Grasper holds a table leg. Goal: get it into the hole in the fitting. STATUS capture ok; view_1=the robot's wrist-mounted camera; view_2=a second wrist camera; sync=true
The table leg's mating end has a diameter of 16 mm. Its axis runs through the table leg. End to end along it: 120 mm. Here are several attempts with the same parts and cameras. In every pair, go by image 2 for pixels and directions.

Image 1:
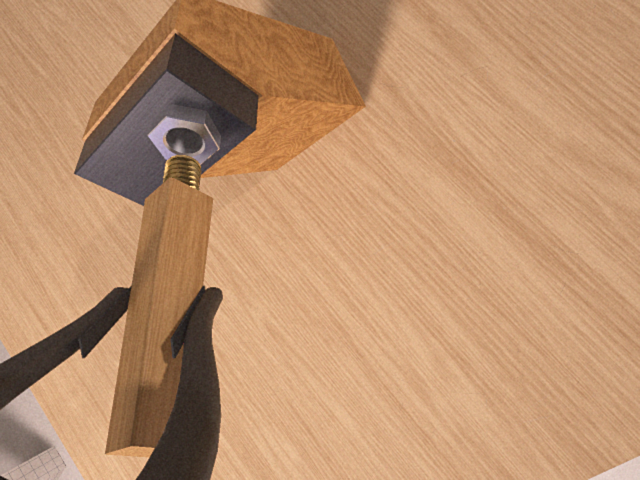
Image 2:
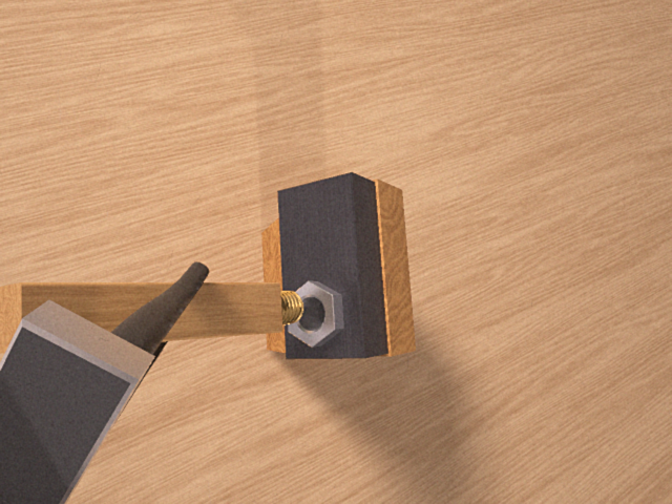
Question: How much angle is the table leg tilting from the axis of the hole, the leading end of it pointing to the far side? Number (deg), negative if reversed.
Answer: -2
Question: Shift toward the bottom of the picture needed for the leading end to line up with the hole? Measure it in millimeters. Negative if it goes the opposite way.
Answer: 3
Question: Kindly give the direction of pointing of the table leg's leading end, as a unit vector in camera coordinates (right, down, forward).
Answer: [0.57, 0.06, 0.82]

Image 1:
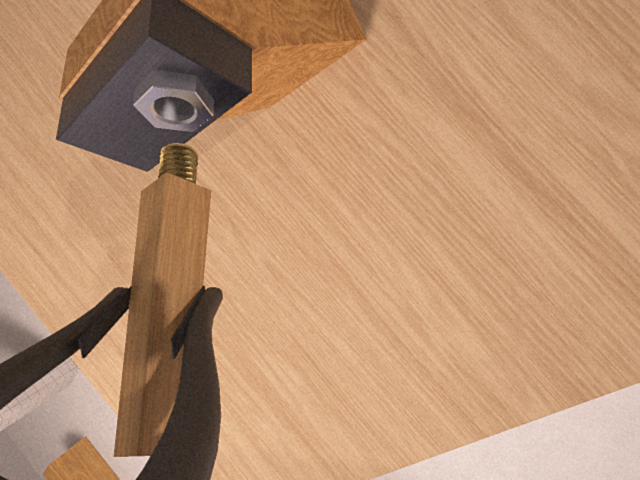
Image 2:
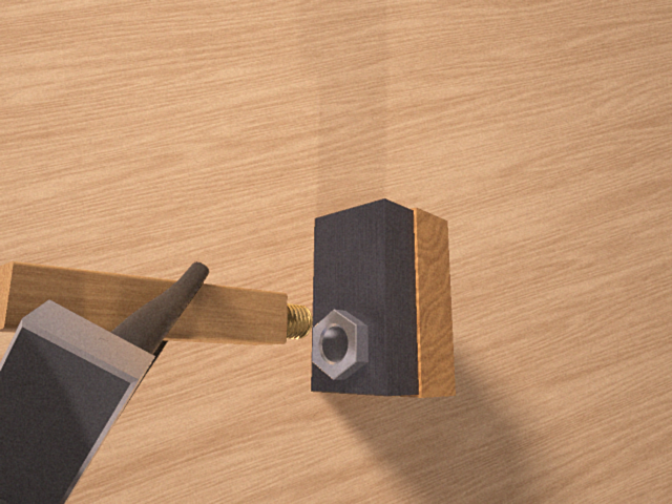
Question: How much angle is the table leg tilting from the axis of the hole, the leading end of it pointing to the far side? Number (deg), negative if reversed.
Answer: 2
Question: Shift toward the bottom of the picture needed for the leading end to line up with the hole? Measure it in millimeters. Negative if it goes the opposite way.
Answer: 9
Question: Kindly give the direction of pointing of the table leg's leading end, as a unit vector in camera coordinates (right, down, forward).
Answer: [0.65, 0.16, 0.74]

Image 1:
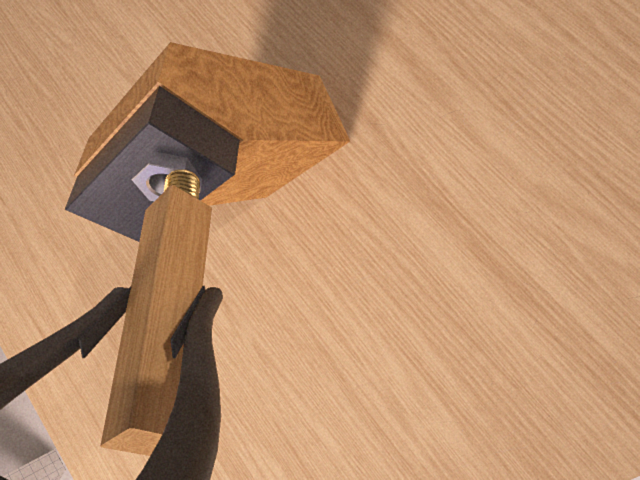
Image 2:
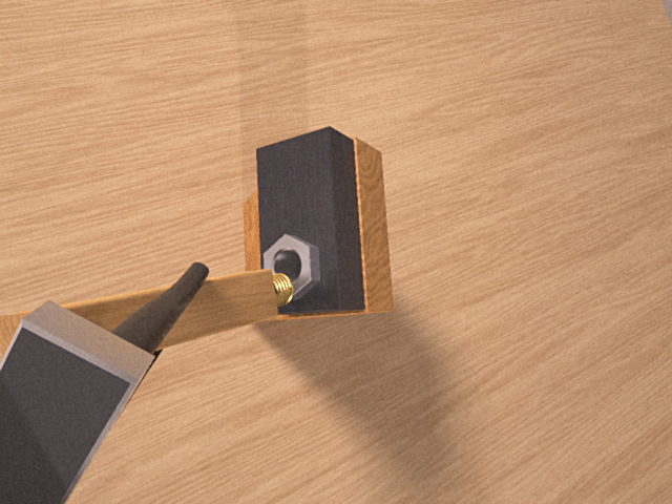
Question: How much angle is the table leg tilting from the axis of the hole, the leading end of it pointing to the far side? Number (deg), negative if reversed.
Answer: 4
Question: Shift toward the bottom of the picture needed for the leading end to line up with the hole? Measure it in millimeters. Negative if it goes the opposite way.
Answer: -11
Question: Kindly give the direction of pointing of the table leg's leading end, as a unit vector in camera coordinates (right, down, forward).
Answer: [0.48, -0.07, 0.88]

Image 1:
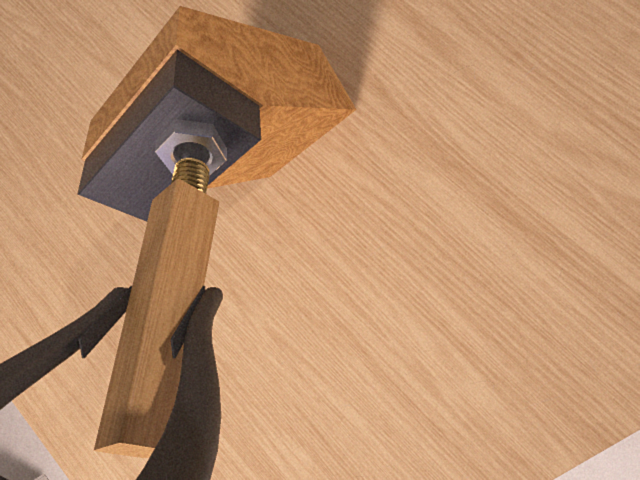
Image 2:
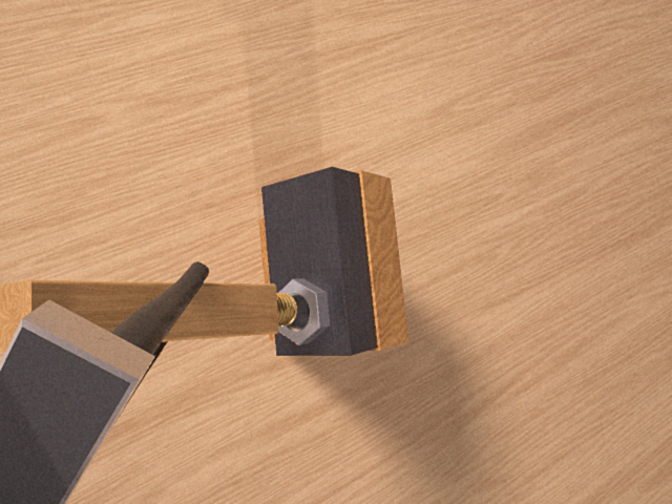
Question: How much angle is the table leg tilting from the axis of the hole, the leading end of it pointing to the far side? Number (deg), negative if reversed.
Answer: 5
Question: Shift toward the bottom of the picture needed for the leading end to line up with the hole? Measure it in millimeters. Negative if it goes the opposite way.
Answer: 2
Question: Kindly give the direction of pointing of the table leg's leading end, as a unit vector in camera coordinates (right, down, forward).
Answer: [0.52, 0.08, 0.85]
